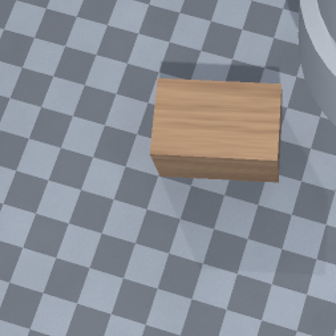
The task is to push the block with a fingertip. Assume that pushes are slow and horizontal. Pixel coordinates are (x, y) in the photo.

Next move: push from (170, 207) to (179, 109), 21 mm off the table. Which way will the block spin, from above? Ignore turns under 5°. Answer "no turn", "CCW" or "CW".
CW
